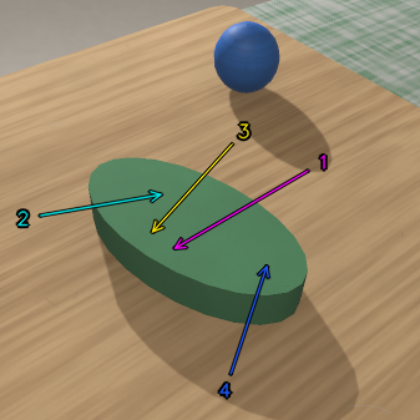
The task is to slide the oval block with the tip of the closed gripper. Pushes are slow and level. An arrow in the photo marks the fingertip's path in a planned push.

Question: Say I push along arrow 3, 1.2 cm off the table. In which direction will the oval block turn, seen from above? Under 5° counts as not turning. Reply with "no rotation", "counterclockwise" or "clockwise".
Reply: counterclockwise
